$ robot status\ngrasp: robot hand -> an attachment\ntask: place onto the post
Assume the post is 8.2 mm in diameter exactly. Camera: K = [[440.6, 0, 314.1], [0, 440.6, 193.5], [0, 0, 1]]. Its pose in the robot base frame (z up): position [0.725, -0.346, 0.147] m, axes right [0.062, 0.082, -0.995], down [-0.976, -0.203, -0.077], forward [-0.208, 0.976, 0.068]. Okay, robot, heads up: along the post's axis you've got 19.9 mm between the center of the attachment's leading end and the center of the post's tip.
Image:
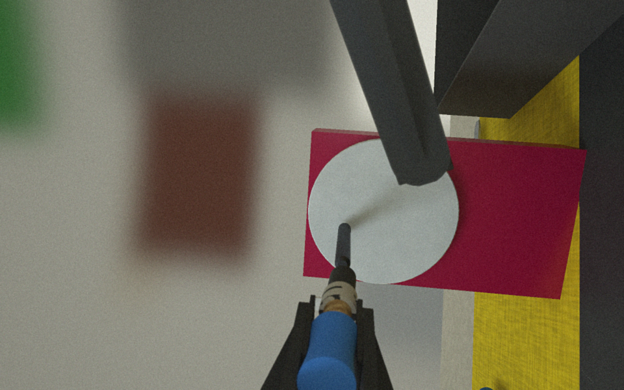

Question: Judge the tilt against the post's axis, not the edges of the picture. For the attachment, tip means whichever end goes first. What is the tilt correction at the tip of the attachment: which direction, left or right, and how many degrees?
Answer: Left, 2°

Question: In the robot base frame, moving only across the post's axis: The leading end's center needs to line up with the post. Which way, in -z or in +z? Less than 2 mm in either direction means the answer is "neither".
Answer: neither

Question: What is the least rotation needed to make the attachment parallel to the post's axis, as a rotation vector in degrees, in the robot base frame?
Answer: [2, 0, 0]

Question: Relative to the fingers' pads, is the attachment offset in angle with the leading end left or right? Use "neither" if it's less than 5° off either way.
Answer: neither

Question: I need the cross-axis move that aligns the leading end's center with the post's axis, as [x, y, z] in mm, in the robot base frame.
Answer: [-1.2, 0.0, 0.6]

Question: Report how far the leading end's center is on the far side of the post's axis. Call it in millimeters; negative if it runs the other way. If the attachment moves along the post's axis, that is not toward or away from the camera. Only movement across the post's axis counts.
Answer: -1.2

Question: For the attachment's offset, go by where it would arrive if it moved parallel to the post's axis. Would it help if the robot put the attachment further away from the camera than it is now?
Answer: Yes

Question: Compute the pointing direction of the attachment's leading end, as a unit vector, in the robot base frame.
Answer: [0.01, 1.00, -0.04]

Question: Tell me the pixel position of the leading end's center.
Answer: [343, 277]

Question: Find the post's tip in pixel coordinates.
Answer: [342, 264]

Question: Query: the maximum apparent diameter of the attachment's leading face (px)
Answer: 27 px

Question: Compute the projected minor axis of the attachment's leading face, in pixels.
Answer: 25 px

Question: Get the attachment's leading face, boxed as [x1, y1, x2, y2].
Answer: [329, 265, 356, 290]

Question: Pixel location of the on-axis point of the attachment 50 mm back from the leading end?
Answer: [334, 332]

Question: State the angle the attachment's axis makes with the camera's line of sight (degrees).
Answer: 23°

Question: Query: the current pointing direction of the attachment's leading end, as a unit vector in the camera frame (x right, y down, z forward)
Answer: [0.12, -0.21, 0.97]

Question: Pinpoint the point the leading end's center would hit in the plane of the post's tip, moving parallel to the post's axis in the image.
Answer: [343, 262]

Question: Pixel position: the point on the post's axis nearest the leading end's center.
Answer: [341, 280]
